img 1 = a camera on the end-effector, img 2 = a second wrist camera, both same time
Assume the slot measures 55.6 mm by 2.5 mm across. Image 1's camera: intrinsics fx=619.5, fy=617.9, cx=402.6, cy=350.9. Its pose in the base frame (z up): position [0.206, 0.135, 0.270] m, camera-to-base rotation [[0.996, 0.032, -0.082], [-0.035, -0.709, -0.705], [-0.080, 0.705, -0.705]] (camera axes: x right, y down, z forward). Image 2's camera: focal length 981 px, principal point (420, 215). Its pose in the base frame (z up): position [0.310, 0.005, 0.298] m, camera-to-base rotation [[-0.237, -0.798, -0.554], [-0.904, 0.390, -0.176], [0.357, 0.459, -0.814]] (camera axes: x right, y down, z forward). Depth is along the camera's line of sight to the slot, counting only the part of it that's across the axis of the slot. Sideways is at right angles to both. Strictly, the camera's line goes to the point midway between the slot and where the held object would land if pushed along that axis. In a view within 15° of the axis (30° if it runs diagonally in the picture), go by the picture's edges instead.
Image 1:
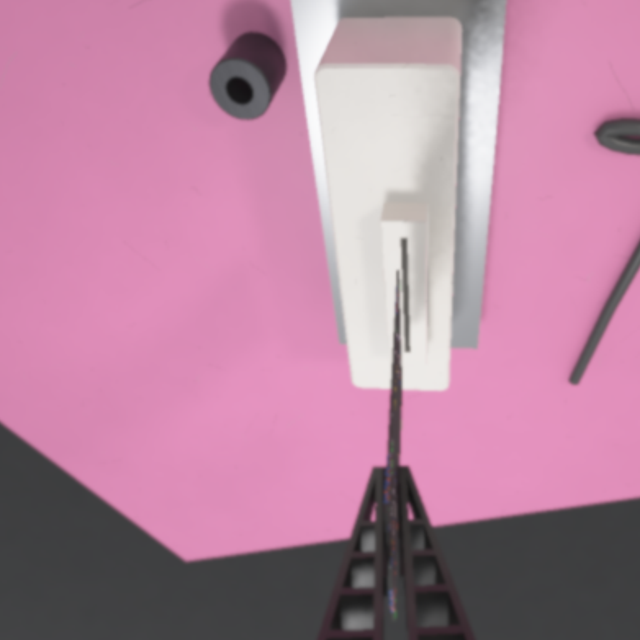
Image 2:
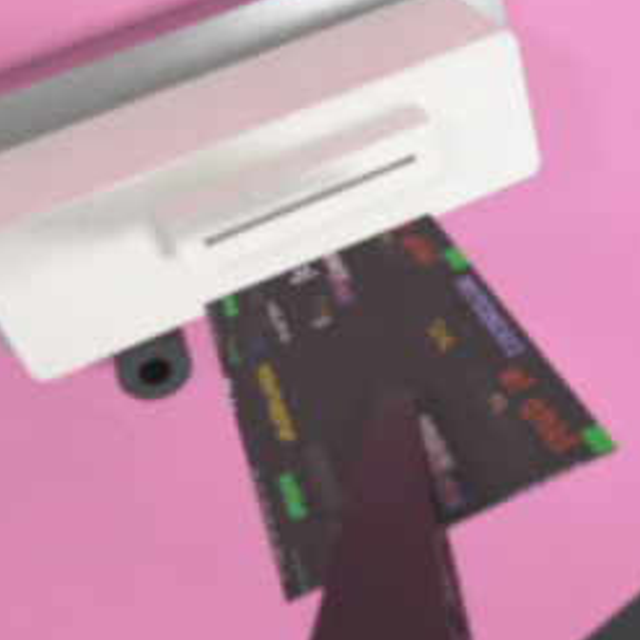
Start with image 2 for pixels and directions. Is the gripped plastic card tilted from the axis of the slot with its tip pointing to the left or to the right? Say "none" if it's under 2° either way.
none

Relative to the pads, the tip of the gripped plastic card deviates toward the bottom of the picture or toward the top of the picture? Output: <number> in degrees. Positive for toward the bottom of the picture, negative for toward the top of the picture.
-3

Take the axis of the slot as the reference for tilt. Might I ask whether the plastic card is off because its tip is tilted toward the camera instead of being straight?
No

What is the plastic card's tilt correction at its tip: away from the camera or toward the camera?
The tip needs 3° toward the camera.

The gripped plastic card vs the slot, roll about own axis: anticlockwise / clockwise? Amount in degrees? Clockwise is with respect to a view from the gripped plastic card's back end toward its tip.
0°

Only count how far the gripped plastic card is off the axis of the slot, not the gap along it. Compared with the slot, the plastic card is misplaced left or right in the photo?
Left

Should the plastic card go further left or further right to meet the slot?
right
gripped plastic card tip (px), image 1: (400, 333)
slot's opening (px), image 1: (405, 300)
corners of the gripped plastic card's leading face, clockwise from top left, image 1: (396, 272), (399, 272), (402, 385), (400, 385)
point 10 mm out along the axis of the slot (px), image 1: (403, 317)
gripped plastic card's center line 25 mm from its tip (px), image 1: (397, 387)
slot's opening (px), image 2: (312, 199)
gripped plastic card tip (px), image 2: (318, 257)
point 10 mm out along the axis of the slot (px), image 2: (323, 218)
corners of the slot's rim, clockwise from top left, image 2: (202, 240), (415, 152), (417, 161), (206, 248)
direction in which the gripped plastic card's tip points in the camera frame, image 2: [-0.33, -0.42, 0.85]
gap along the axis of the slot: 24 mm
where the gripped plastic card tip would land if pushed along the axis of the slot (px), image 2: (291, 208)
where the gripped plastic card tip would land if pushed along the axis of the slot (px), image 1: (405, 288)

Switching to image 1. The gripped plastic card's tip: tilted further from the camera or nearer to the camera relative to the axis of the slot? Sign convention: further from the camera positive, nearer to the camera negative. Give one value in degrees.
+1
